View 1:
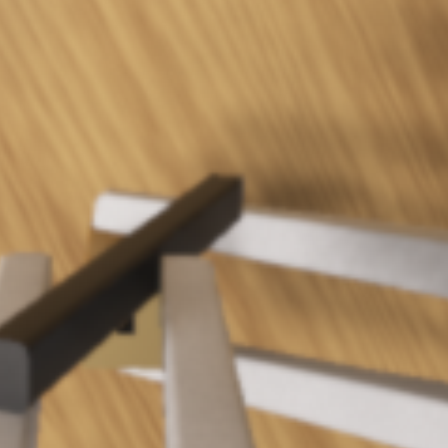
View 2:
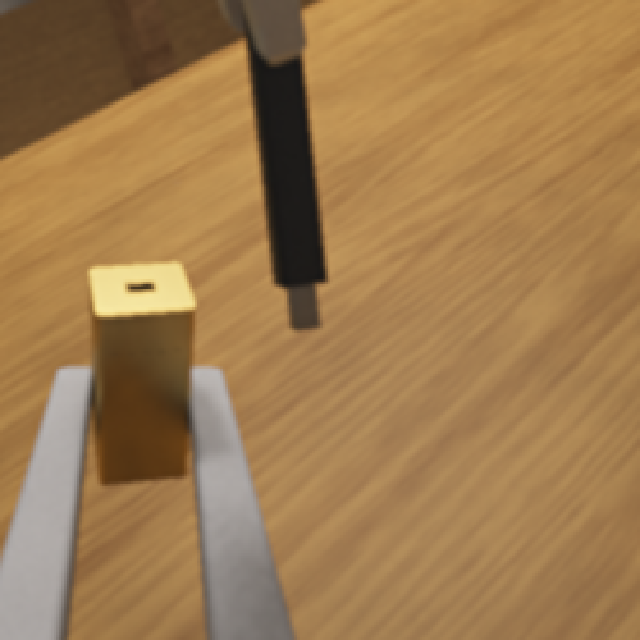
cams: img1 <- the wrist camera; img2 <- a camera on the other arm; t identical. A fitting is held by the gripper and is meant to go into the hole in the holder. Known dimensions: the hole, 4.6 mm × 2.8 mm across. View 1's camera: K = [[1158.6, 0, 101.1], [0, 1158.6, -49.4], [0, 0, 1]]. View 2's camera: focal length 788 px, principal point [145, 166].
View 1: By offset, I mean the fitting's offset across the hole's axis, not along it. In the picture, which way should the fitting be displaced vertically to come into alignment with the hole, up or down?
Down

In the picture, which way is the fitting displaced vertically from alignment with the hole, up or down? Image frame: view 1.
Up

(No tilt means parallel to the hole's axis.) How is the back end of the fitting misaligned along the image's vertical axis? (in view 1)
Tilted down

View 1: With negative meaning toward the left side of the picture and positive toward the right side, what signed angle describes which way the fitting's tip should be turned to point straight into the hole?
-23.4°

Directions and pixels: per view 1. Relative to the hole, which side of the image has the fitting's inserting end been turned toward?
Right

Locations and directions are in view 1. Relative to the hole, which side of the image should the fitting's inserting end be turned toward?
Left

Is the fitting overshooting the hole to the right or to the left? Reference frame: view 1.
right

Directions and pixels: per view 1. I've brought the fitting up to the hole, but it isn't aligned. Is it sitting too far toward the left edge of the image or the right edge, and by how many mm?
The right edge, 18.2 mm

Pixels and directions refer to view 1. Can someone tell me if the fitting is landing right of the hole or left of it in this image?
It's landing right of it.
